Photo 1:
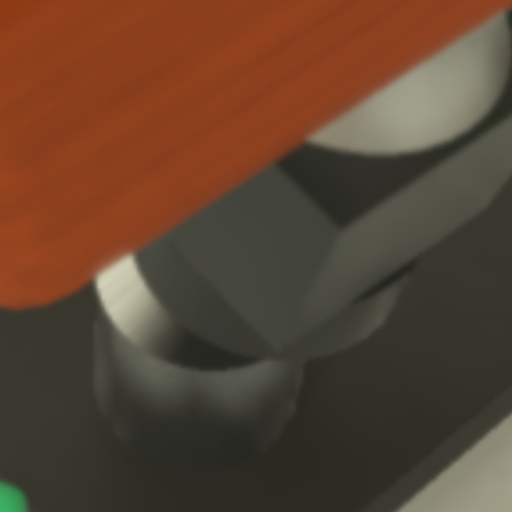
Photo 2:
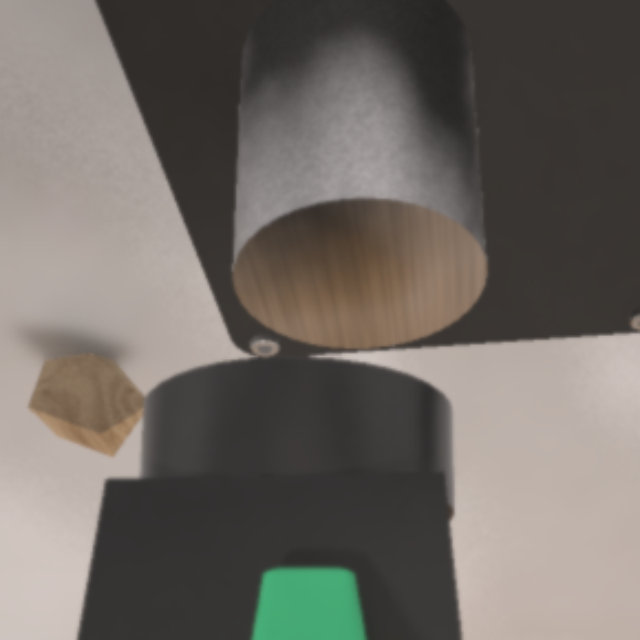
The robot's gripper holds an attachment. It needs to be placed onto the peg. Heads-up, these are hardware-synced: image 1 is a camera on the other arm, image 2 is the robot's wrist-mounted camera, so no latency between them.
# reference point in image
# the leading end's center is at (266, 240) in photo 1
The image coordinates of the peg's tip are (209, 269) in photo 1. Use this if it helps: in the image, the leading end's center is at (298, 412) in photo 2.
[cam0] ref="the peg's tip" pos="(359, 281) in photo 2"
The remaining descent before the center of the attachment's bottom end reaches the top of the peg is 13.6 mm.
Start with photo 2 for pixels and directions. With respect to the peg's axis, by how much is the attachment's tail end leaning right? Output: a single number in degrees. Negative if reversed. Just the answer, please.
-0.6

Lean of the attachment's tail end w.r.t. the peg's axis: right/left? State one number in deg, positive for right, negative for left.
-0.6

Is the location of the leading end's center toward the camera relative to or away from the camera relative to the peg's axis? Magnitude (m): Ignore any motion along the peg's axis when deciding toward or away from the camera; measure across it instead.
away, 0.0020 m

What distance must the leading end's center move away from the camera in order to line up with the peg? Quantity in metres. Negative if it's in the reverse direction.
-0.0020

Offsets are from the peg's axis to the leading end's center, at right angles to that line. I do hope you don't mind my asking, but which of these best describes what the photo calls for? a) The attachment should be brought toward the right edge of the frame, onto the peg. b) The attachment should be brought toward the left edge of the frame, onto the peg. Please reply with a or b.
a

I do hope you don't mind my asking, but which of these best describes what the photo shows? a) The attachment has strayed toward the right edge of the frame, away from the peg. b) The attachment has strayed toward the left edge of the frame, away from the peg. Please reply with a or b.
b

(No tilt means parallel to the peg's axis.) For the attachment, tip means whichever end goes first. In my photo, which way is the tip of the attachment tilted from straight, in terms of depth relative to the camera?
Toward the camera

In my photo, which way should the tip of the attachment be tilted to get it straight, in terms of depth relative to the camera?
Away from the camera

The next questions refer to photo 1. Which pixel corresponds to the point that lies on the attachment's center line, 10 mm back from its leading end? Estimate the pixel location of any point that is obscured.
(287, 185)

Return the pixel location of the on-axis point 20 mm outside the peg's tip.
(220, 176)

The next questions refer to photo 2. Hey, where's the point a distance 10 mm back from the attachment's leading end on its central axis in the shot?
(296, 514)

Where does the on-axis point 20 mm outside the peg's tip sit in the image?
(361, 464)

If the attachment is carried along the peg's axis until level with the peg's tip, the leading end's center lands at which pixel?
(299, 293)

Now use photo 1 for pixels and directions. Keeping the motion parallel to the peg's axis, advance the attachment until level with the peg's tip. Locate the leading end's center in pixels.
(256, 300)

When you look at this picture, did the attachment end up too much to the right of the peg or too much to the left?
right

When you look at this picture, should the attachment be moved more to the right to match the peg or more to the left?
left

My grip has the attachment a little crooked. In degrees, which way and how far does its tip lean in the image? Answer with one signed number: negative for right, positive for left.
7.0°

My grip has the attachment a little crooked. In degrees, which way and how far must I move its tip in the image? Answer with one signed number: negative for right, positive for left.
-7.0°
